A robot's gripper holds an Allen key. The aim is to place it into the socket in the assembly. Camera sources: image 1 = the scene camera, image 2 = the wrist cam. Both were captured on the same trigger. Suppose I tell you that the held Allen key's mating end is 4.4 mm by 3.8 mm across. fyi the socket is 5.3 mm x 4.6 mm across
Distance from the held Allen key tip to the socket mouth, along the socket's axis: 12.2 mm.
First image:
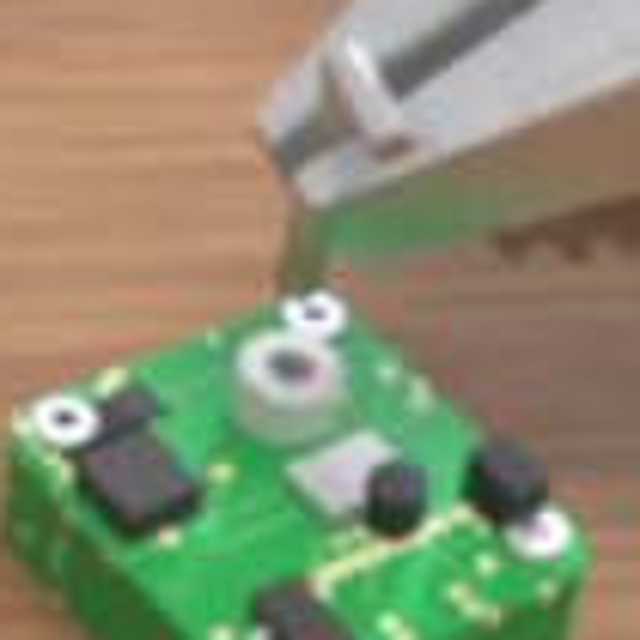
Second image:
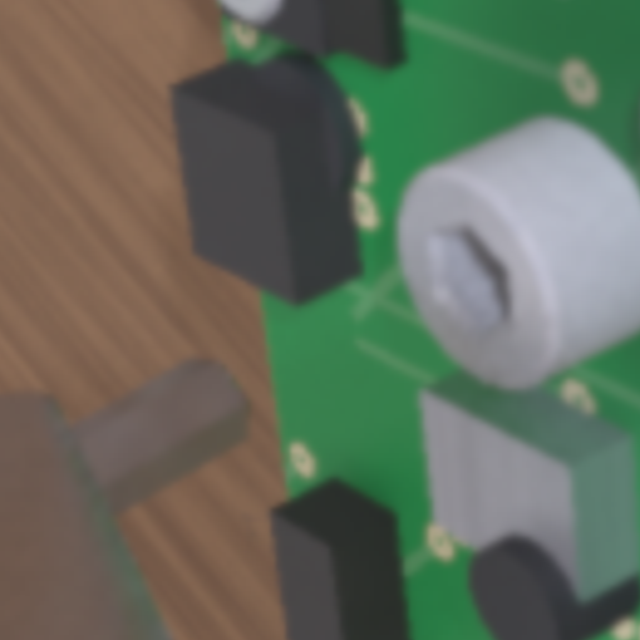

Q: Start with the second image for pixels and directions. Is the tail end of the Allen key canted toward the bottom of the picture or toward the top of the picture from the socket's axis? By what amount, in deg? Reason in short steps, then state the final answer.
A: Tip at (224, 395)
10 mm back along its center line: (39, 502)
If it were straight, that would be at (35, 487)
The difference has a component of 15.8 px toward the bottom of the picture
At about 23.6 px/mm, that's 15.8 / 23.6 = 0.7 mm
Its tail end leans asin(0.7 / 10) = 4° that way, so its tip points toward the top of the picture
Answer: 4 deg down
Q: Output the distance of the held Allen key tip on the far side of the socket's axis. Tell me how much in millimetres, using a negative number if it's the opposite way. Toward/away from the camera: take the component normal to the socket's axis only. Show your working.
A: The second image: tip at (224, 395), socket at (470, 282)
The first image: tip at (295, 290), socket at (291, 364)
Let g be the gap along the axis, d the offset away from the second image's camera, and s the offset downward in the second image
s ≈ -0.3 mm
In the second image it looks 11.6 mm out along the axis: 0.84 g + 0.54 d = 11.6
In the first image it looks 7.4 mm out along the axis: 0.73 g - 0.66 d - 0.15 s = 7.4
Solving: g = 12.3 mm, d = 2.4 mm
Answer: 2.4
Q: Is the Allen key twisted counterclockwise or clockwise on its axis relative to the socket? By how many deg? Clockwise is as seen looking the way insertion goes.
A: 13 deg clockwise
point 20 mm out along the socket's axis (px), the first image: (315, 218)
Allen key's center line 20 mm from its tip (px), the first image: (329, 148)
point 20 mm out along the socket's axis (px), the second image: (102, 461)
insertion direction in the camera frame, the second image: [0.84, -0.39, 0.38]
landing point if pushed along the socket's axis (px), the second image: (440, 290)
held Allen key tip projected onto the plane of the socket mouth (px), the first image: (281, 378)
